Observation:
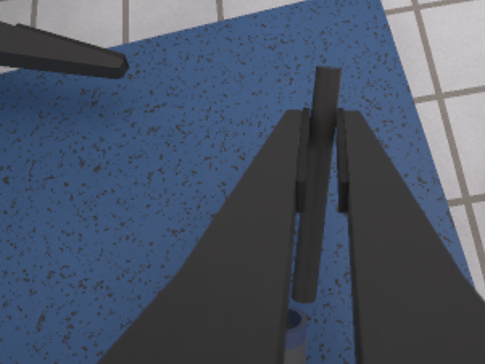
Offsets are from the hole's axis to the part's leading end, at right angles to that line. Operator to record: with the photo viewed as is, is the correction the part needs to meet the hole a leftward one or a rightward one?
Leftward
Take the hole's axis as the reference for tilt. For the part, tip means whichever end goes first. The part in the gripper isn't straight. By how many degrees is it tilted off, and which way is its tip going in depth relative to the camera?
8°, tip toward the camera
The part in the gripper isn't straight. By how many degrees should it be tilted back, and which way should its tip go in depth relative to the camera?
8°, tip away from the camera
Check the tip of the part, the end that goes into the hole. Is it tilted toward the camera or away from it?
Toward the camera
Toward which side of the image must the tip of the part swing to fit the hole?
Right
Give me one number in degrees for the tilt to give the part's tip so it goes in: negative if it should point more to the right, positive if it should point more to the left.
-6°
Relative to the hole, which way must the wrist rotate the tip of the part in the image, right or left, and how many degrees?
Right, 6 degrees
